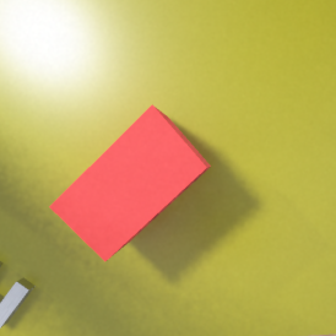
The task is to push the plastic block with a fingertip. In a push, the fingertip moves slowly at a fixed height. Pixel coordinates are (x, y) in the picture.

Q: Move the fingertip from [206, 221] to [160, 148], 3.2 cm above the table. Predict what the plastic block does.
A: It slides, and turns counterclockwise by about 45° (seen from above).
